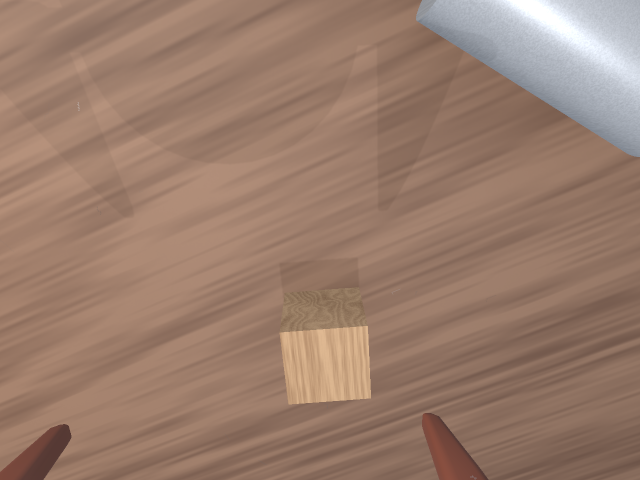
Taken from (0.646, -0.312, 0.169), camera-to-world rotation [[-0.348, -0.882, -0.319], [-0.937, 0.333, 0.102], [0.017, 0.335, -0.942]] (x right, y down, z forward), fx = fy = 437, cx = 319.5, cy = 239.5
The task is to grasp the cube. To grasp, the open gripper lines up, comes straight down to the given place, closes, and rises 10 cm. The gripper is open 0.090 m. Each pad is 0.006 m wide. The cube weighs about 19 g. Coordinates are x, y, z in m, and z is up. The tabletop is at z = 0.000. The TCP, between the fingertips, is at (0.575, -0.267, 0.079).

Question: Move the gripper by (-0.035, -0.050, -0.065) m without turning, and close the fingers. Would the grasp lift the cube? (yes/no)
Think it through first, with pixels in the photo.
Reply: Open fingertips: (306, 340) and (525, 333)
Their height above the table: 0.014 m
Way in: a finger hits the cube at (300, 360).
Answer: no
